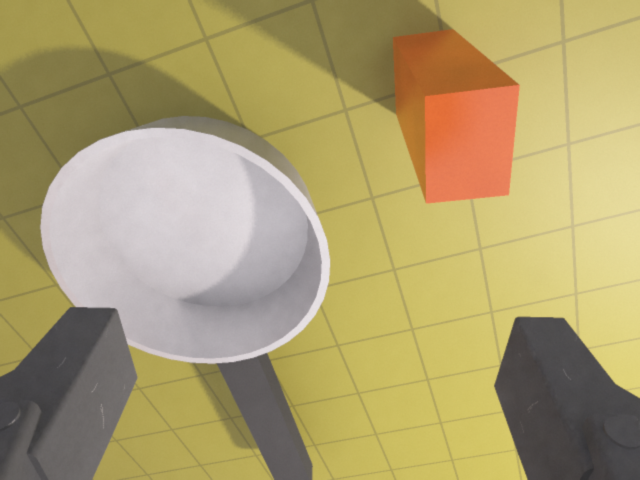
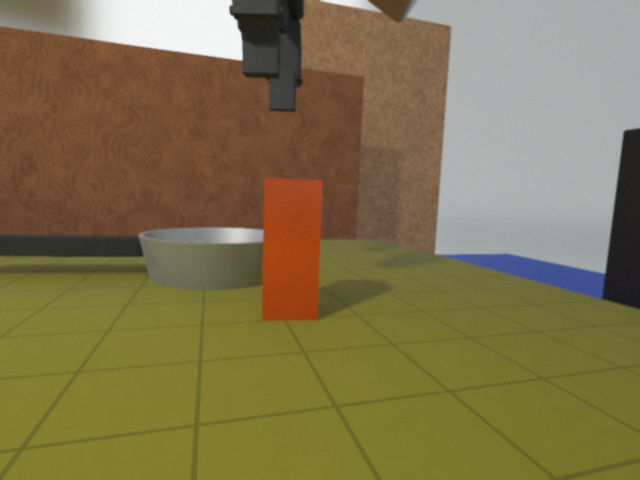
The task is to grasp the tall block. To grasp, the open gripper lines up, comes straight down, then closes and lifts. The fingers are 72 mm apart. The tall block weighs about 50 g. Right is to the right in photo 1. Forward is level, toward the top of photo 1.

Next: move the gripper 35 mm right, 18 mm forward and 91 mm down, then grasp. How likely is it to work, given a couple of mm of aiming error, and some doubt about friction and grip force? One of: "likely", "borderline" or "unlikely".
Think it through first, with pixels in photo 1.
Open fingertips: (319, 107) and (538, 110)
Their height above the table: 43 mm
Way in: clear.
The fingers overlap it by 35 mm from their tips.
Width at the pads: 26 mm
Once gripped, the pads press on it head-on.
Weight: about 50 g
Center of mass: (441, 103), 1 mm horizontally from the middle of where it's gripped
The pads can hold that.
Answer: likely

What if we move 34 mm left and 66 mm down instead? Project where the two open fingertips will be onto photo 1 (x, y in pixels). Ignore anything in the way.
(95, 187) and (327, 191)
